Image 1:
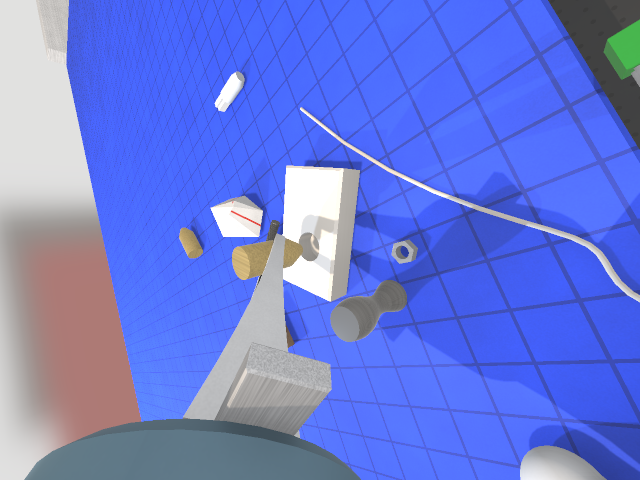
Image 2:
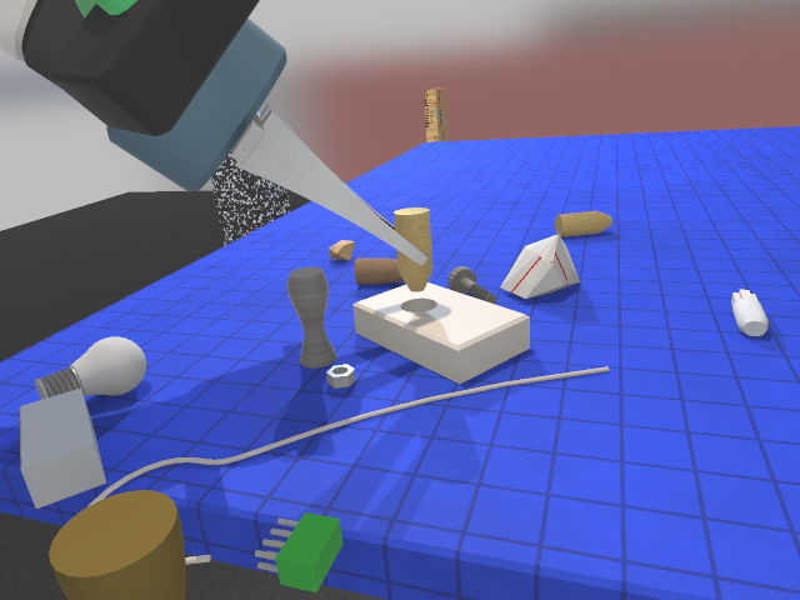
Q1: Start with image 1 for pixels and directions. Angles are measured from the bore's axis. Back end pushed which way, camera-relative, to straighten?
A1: Toward the camera.
